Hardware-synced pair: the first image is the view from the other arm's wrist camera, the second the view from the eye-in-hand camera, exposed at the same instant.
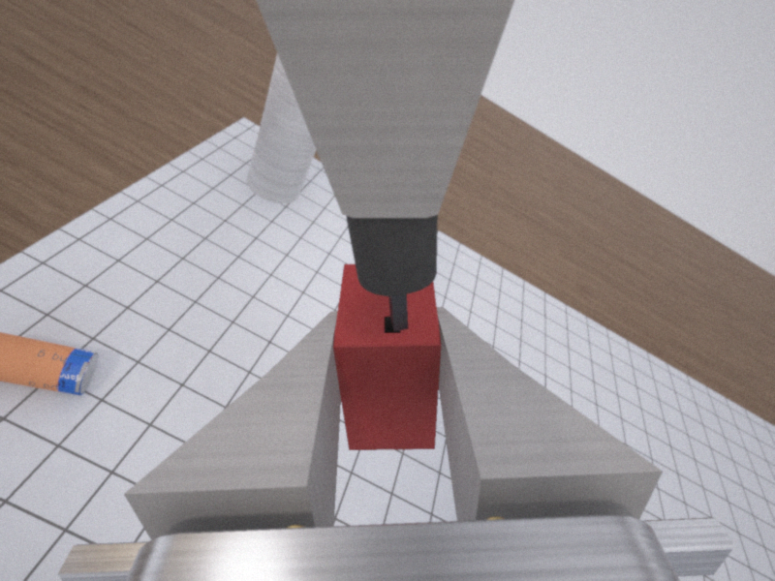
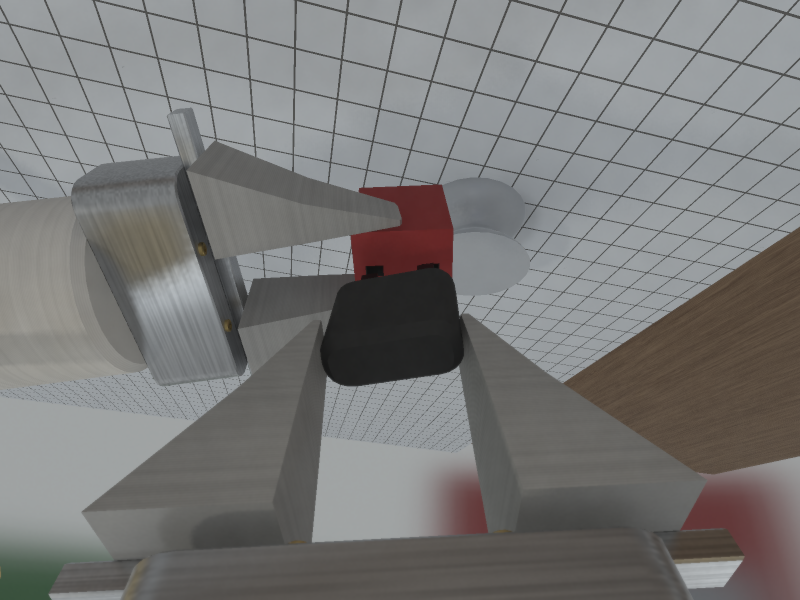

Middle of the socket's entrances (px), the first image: (392, 299)
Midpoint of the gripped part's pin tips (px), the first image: (392, 297)
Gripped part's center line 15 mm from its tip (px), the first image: (389, 258)
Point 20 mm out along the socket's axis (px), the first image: (390, 244)
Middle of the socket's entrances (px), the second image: (402, 269)
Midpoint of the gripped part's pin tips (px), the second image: (398, 273)
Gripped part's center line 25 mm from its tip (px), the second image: (395, 306)
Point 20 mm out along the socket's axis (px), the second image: (403, 296)
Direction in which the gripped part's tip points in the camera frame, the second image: [0.04, -0.51, 0.86]
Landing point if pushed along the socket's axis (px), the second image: (398, 270)
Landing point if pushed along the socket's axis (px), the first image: (392, 303)
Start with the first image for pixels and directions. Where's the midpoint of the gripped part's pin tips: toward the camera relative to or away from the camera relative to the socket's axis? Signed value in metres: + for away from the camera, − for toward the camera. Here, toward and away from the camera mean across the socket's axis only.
-0.002
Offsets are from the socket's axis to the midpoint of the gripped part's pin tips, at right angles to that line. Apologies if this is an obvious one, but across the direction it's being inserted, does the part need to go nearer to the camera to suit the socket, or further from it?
further
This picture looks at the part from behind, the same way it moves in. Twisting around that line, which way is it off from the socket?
Counterclockwise.
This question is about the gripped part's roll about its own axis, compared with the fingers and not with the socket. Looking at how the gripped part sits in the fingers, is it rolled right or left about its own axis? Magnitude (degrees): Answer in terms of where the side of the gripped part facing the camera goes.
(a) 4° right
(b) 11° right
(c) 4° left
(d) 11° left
b
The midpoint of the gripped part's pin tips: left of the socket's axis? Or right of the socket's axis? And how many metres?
0.000 m
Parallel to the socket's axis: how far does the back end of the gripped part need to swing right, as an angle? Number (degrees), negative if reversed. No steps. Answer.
2
